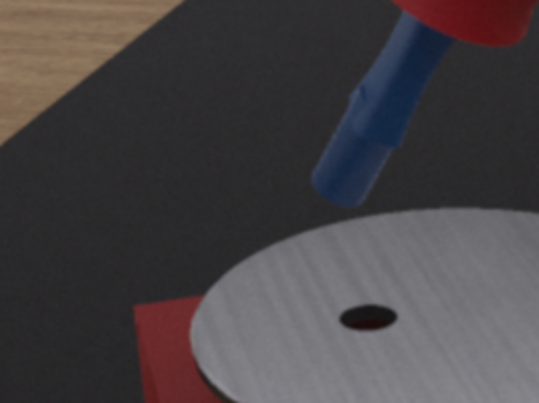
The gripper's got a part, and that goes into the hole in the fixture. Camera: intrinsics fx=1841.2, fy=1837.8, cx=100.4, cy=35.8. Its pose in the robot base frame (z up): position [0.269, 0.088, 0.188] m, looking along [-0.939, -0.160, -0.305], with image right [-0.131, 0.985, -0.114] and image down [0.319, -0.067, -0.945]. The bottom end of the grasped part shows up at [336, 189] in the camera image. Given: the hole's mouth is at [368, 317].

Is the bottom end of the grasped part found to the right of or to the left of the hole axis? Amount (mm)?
2.5 mm left
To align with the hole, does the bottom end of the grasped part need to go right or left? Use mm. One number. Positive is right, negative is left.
2.5
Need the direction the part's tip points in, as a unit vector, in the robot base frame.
[-0.18, -0.48, -0.86]
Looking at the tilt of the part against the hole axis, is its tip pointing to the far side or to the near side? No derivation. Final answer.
far side
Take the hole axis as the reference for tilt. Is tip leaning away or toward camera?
away
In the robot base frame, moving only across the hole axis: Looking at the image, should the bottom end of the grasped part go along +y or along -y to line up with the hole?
+y
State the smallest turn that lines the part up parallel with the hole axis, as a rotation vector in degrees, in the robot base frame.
[29, -11, 0]
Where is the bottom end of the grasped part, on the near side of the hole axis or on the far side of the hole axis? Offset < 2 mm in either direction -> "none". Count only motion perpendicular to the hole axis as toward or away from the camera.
near side
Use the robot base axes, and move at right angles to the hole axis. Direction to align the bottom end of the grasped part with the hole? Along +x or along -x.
-x
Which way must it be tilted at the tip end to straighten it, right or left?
right
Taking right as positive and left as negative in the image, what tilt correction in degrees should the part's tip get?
28°
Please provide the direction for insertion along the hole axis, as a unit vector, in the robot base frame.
[0.00, 0.00, -1.00]
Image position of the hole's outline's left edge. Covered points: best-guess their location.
[338, 319]
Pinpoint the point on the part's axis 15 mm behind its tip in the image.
[393, 88]
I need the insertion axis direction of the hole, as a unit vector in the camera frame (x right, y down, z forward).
[0.11, 0.95, 0.31]
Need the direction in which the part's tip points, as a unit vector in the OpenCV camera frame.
[-0.35, 0.79, 0.51]
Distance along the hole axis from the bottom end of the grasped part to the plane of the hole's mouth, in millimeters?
19.3 mm
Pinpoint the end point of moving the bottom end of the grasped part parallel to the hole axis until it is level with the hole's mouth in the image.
[348, 339]
